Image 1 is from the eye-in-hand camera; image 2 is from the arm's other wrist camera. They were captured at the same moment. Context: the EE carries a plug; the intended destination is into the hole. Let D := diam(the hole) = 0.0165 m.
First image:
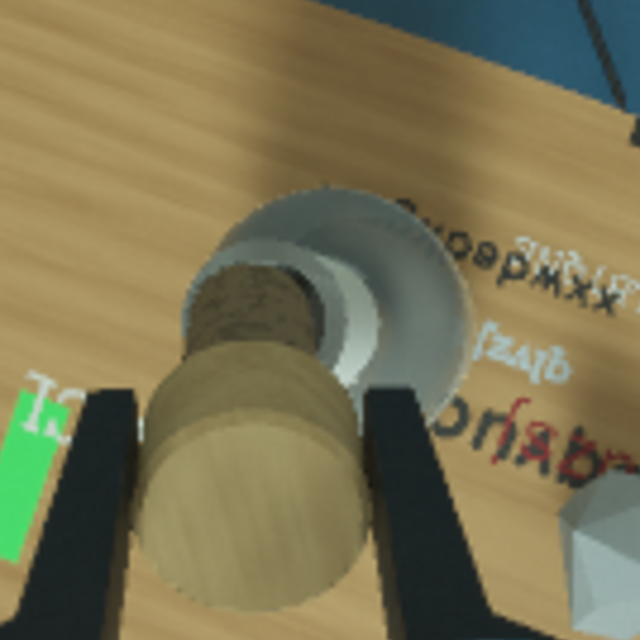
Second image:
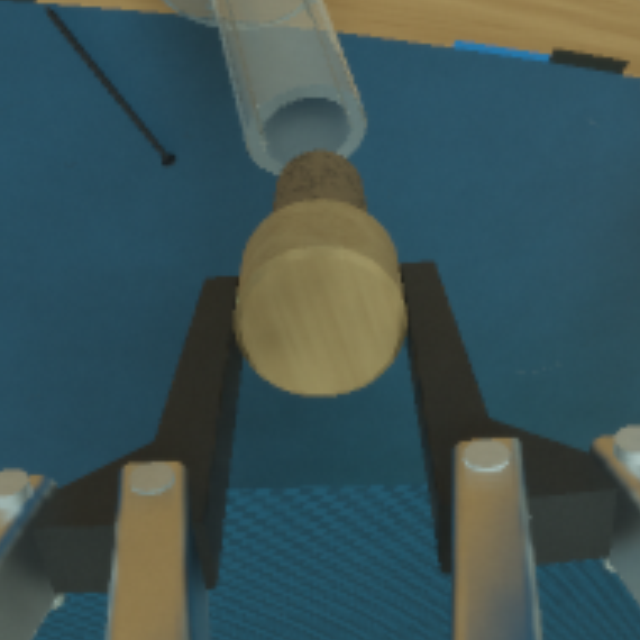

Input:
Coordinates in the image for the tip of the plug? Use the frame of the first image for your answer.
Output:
(249, 319)
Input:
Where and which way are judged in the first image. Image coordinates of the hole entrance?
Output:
(263, 322)
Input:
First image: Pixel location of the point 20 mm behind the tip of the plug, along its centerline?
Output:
(250, 392)
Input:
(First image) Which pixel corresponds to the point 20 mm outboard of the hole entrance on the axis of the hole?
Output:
(235, 320)
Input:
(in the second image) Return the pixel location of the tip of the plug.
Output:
(319, 190)
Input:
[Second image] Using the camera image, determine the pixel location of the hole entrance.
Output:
(306, 132)
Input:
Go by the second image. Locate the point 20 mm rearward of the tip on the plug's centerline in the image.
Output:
(319, 240)
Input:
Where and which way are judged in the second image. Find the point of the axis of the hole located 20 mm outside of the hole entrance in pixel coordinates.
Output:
(330, 211)
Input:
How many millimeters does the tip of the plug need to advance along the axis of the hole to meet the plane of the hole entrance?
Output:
14.6 mm
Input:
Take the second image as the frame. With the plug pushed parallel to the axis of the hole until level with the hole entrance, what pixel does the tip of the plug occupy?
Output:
(302, 134)
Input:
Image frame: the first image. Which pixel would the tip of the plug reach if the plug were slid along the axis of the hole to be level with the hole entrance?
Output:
(269, 320)
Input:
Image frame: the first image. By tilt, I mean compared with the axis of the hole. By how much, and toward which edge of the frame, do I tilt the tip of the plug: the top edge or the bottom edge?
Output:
24.4° toward the bottom edge
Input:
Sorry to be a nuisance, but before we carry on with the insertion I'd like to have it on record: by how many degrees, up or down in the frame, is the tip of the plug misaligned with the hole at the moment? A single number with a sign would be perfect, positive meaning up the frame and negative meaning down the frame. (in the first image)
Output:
+24.4°
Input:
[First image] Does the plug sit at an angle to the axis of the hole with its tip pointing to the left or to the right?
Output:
left
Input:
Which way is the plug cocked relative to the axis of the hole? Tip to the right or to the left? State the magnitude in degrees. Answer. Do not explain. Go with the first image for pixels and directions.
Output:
9.4° left
